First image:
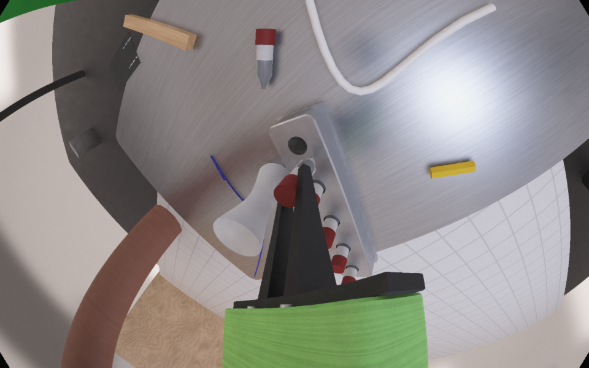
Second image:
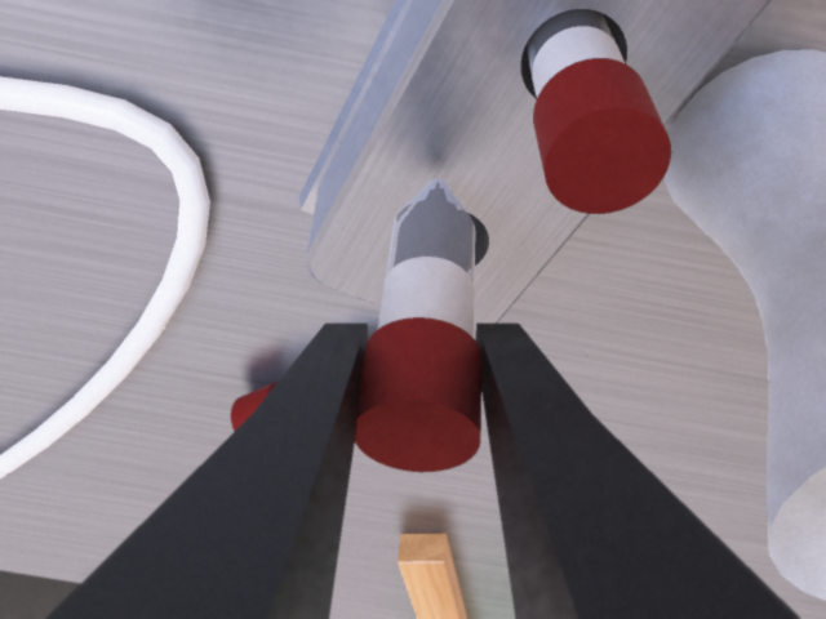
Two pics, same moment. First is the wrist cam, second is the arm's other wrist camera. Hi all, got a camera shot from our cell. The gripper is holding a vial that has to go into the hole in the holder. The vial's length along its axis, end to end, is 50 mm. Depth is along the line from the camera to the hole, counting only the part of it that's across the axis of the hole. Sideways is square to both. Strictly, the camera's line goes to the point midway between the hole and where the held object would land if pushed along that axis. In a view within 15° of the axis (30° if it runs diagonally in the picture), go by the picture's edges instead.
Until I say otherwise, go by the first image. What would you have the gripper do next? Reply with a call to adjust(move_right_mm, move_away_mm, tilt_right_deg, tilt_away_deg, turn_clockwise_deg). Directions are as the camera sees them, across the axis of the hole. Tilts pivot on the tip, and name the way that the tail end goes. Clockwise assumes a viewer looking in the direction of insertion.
adjust(-15.8, 0.1, 2, 4, 0)
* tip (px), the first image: (312, 160)
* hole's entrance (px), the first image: (297, 145)
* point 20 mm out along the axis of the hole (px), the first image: (287, 158)
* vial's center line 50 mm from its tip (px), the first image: (286, 196)
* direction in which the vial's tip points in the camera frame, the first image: [0.37, -0.51, 0.78]
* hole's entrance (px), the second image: (446, 243)
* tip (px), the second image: (437, 186)
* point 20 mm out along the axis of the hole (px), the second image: (449, 318)
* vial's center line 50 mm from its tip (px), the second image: (416, 435)
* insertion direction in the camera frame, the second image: [0.01, -0.70, 0.71]
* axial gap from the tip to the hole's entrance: 4.0 mm
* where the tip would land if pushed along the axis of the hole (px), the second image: (437, 173)
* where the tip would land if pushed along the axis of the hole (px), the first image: (313, 157)
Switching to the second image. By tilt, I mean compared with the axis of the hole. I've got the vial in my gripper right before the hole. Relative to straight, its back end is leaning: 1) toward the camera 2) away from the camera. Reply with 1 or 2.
2
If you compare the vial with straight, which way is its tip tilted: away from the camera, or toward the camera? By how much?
Toward the camera, 2 degrees
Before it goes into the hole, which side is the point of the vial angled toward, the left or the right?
It's angled toward the right.
